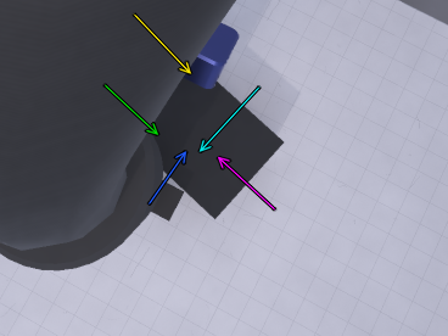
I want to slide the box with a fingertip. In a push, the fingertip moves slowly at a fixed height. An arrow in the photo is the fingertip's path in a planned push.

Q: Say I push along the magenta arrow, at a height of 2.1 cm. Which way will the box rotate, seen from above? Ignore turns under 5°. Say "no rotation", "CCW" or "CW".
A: no rotation
